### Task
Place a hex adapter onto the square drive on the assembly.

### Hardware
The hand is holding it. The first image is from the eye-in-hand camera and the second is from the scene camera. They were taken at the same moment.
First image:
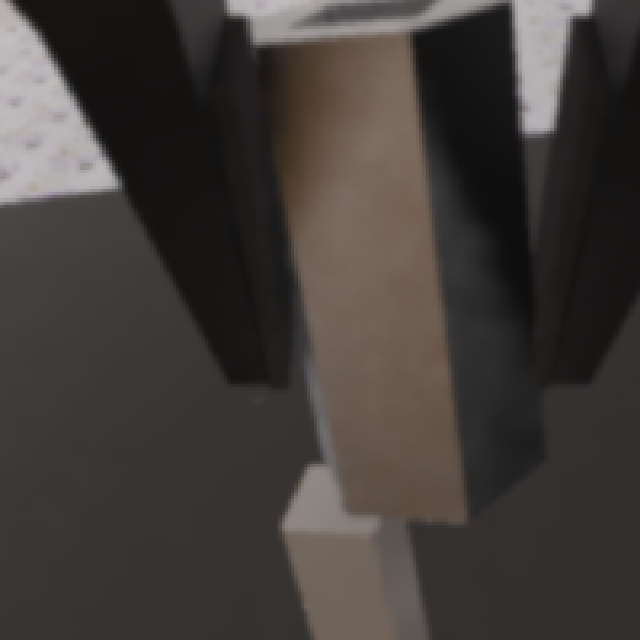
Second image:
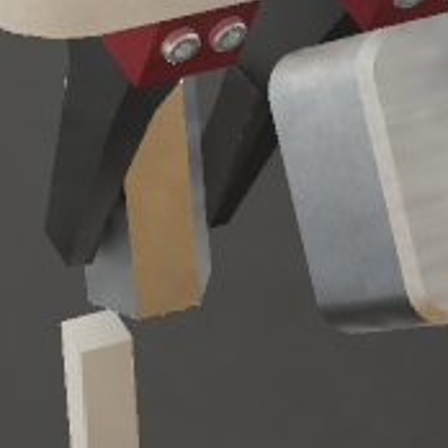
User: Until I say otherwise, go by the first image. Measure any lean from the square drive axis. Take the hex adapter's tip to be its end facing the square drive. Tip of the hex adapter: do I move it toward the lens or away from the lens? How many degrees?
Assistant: Away from the lens, 5°
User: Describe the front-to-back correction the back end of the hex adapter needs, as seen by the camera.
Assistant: Leaning toward the camera
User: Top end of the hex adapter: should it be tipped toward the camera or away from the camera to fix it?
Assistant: toward
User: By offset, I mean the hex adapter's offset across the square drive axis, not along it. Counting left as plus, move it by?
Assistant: 9.3 mm
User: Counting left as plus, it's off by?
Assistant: -9.3 mm
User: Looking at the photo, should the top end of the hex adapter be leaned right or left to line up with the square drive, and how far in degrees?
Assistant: Left, 2°
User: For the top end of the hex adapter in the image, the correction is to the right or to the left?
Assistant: left
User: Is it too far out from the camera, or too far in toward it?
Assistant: Too far in toward the camera, 3.5 mm.
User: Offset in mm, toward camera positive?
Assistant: 3.5 mm
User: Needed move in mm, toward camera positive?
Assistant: -3.5 mm
